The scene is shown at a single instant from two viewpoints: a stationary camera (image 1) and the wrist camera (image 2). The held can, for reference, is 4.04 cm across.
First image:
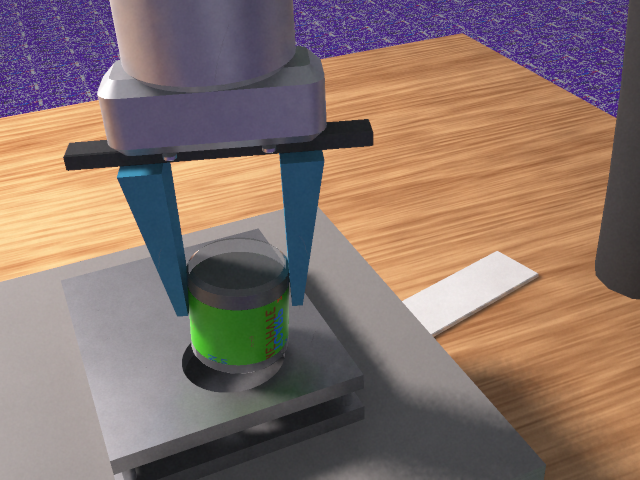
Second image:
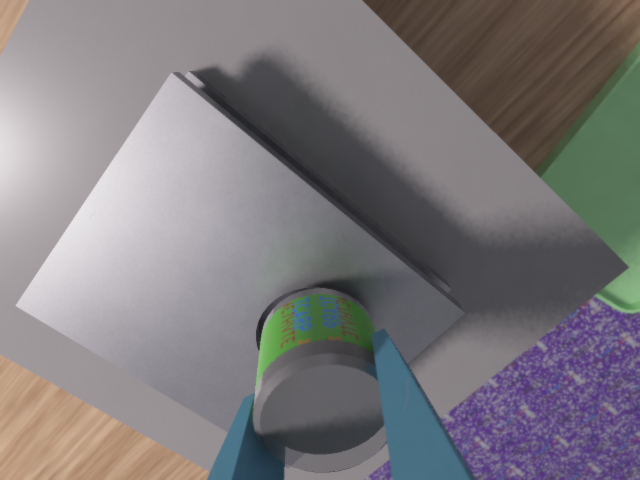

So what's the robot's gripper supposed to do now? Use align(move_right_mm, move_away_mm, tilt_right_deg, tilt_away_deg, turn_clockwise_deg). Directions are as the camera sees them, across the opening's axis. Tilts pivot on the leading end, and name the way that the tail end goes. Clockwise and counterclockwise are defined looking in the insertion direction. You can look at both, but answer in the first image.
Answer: align(-3.5, -2.2, -5, 0, 0)
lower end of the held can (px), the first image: [240, 344]
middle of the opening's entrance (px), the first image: [233, 356]
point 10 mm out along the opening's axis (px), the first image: [231, 337]
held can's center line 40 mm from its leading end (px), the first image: [238, 265]
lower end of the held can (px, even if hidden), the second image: [318, 336]
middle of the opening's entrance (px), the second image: [314, 338]
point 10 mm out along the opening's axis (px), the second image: [313, 355]
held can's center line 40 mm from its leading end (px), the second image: [327, 416]
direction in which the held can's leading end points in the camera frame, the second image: [-0.07, -0.34, 0.94]
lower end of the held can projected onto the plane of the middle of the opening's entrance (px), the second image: [318, 330]
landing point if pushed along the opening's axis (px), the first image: [241, 351]
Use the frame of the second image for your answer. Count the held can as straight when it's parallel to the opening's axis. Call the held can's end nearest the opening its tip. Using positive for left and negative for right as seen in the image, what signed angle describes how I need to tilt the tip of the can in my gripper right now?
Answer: -3.8°
